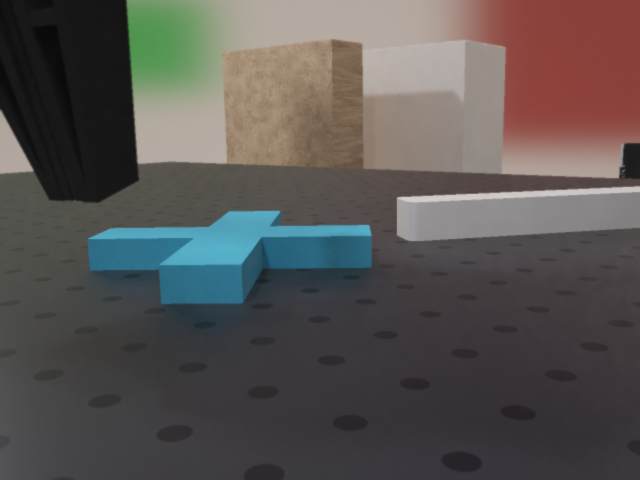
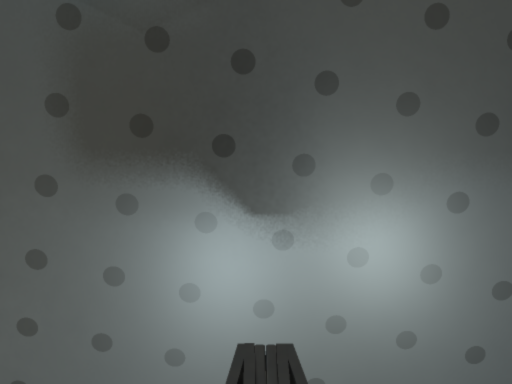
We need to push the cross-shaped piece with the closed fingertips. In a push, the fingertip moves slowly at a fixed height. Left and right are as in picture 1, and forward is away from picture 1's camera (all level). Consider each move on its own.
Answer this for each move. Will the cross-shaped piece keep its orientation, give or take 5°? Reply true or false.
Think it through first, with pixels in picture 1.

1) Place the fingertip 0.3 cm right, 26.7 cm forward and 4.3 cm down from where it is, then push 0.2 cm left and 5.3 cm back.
Center of mass: (234, 246)
Path: (258, 215) to (244, 229)
Looking along the push, its line passes 0.3 cm right of the center of mass.
That leaves almost no lever to turn it.
Answer: true

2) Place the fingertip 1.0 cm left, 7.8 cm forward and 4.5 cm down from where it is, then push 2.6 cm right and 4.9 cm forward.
Center of mass: (234, 246)
Path: (161, 309) to (259, 271)
Looking along the push, its line passes 3.2 cm right of the center of mass.
Pushing on the right turns it counterclockwise.
Answer: false

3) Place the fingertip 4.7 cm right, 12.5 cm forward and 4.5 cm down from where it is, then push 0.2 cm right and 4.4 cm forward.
Center of mass: (234, 246)
Path: (338, 270) to (340, 248)
Looking along the push, its line passes 4.7 cm right of the center of mass.
Pushing on the right turns it counterclockwise.
Answer: false

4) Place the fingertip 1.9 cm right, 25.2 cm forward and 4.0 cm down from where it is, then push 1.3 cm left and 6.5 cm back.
Center of mass: (234, 246)
Path: (283, 213) to (247, 233)
The line of the push goes through the center of mass.
That leaves almost no lever to turn it.
Answer: true

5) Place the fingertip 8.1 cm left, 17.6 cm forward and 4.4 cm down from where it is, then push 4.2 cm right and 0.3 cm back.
Center of mass: (234, 246)
Path: (59, 249) to (147, 248)
Looking along the push, its line passes 0.2 cm left of the center of mass.
That leaves almost no lever to turn it.
Answer: true

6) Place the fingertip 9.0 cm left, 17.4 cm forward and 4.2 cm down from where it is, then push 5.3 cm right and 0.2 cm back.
Center of mass: (234, 246)
Path: (38, 246) to (151, 245)
Looking along the push, its line passes 0.3 cm left of the center of mass.
That leaves almost no lever to turn it.
Answer: true
